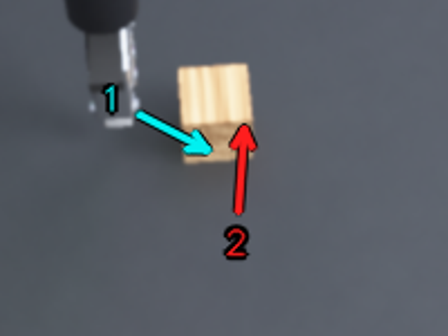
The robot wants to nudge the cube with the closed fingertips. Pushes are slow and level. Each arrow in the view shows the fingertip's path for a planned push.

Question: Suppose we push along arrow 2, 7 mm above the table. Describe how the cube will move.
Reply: It slides, and turns counterclockwise by about 30° (seen from above).
